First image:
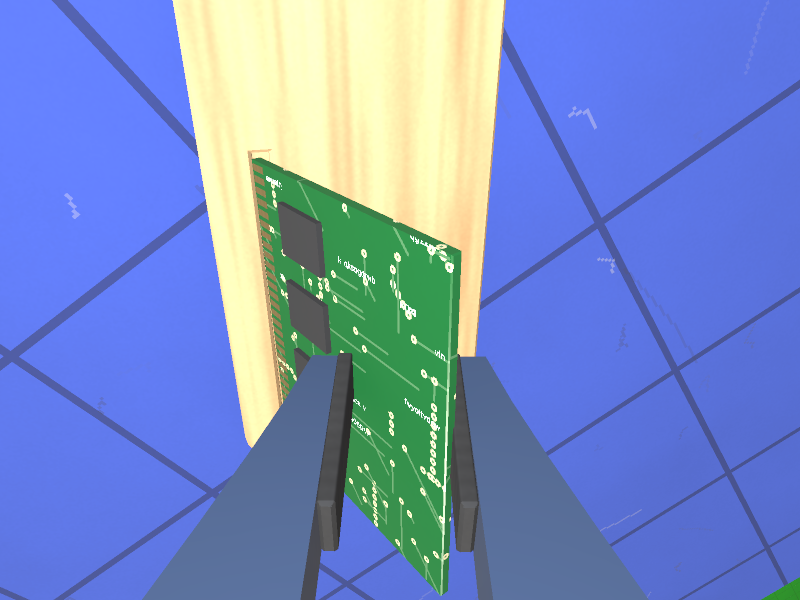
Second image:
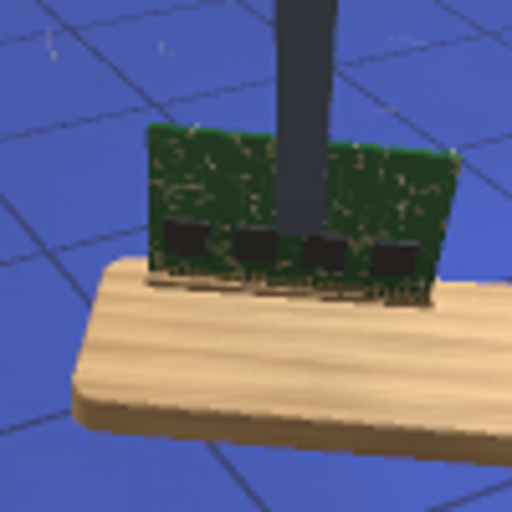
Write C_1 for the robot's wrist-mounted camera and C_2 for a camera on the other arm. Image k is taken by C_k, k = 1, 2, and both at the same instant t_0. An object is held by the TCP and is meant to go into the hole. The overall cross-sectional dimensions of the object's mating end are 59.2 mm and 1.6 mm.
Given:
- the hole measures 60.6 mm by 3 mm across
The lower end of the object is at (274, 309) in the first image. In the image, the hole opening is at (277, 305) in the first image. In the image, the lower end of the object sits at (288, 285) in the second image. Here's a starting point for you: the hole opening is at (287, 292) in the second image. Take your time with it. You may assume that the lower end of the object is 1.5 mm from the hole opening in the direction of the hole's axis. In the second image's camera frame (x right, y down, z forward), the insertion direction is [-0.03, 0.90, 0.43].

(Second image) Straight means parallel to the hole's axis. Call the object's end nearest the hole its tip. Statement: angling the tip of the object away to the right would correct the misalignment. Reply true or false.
true

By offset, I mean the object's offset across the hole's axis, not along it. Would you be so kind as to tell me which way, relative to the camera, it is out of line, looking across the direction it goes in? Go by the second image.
Away from the camera

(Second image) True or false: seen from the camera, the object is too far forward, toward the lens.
False

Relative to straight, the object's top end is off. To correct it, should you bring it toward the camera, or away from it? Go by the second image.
away
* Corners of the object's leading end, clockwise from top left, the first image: (251, 164), (260, 162), (292, 424), (286, 427)
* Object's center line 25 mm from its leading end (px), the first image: (346, 368)
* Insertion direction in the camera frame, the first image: [-0.23, -0.50, 0.84]
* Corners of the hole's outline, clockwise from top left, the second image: (145, 278), (432, 300), (432, 307), (144, 285)
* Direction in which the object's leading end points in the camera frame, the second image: [-0.02, 0.64, 0.77]
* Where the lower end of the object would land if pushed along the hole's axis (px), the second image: (288, 291)
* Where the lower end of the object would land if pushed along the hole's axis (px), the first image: (274, 305)

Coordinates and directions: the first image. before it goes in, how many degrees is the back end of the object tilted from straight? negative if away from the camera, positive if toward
+2°

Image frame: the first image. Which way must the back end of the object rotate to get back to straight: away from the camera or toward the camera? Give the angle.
Away from the camera, 2°
